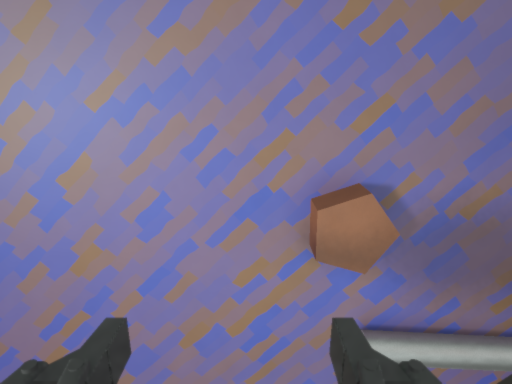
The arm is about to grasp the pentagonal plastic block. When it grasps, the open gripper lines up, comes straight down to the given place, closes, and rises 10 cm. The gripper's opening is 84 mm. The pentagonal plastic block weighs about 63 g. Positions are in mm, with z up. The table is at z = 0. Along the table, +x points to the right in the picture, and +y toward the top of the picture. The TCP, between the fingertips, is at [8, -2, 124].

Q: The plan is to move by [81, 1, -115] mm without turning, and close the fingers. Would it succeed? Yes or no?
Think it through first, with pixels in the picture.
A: Open fingertips: [291, 227] and [402, 227]
Their height above the table: 9 mm
Way in: clear.
The fingers overlap it by 19 mm from their tips.
Width at the pads: 58 mm
Once gripped, the pads press on it head-on.
Weight: about 63 g
Center of mass: [348, 228], 4 mm horizontally from the middle of where it's gripped
The pads can hold that.
Answer: Yes

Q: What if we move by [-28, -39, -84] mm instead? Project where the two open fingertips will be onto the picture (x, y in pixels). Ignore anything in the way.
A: [140, 296] and [259, 296]

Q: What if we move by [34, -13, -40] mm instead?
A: [220, 303] and [373, 303]

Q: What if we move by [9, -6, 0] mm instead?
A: [151, 347] and [349, 347]
